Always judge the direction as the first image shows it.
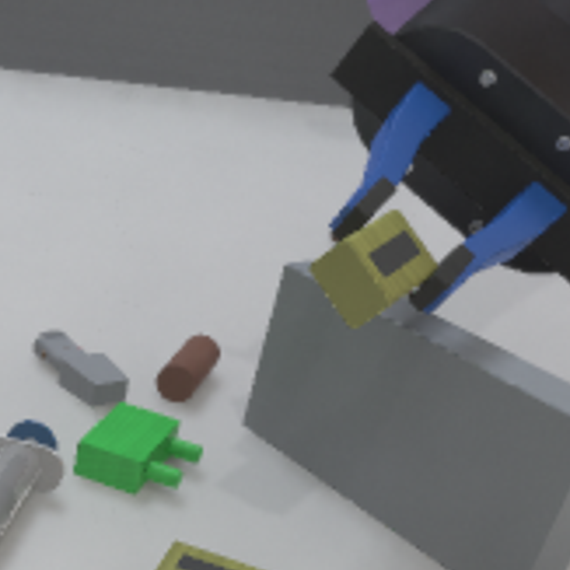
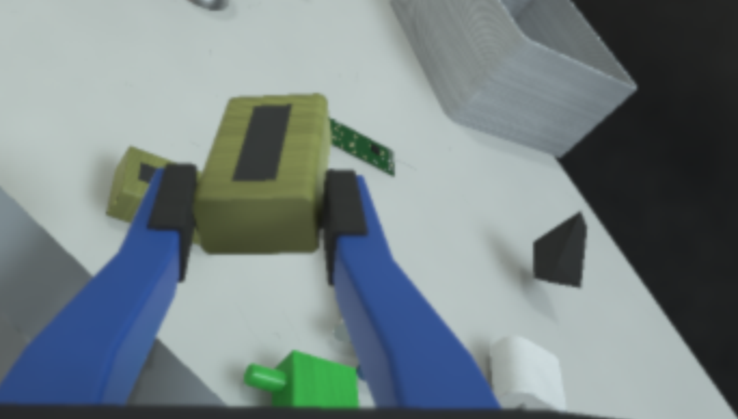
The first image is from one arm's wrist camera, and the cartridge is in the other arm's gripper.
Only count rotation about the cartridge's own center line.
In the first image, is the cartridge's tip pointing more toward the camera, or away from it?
Toward
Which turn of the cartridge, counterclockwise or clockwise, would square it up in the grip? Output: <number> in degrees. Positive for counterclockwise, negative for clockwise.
10
